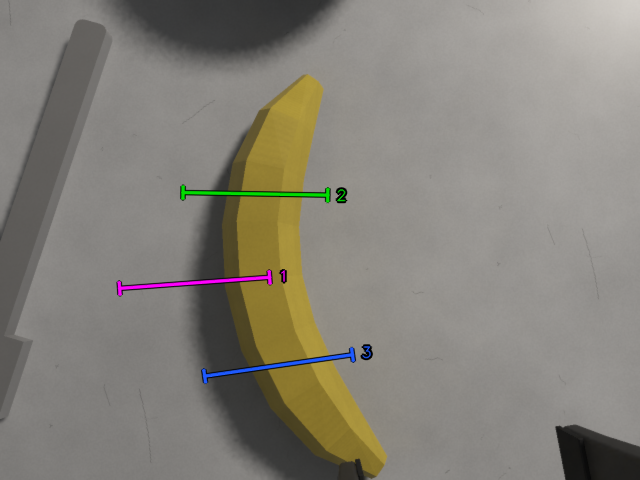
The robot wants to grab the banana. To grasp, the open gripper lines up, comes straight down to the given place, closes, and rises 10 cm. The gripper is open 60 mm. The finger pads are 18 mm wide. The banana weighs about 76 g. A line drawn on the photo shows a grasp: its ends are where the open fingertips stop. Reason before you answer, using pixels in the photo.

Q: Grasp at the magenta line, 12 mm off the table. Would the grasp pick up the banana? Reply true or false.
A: Open fingertips: (119, 288) and (269, 277)
Way in: a finger hits the banana at (269, 278).
Answer: false
